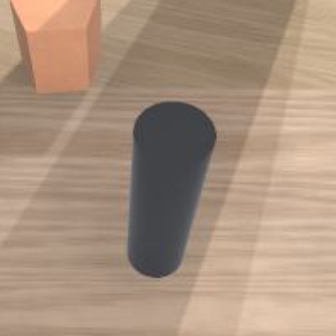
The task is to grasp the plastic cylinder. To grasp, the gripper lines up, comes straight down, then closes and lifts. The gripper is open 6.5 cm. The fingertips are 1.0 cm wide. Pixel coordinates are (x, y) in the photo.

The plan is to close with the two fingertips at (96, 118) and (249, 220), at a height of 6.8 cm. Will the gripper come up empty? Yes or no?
No
